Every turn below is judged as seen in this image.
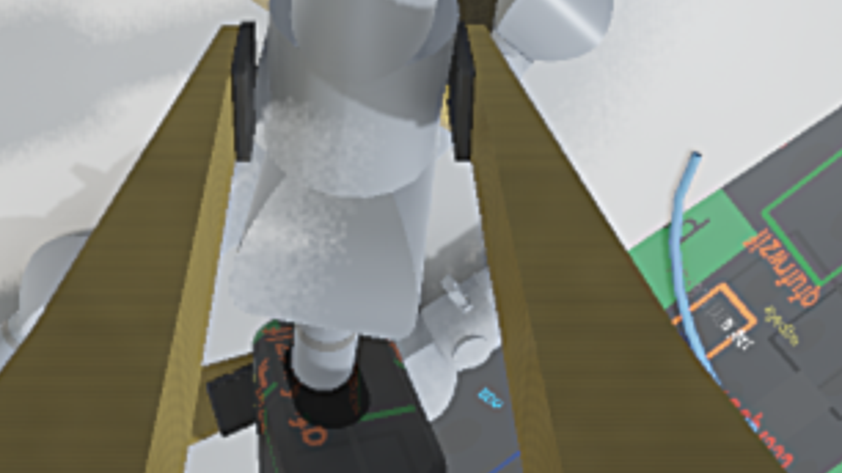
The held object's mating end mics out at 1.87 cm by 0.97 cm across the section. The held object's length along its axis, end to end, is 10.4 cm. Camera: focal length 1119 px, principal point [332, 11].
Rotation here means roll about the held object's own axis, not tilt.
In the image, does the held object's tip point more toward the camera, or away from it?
Away

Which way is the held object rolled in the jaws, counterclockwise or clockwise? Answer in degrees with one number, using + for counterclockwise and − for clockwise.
-9

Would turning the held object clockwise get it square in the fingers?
No
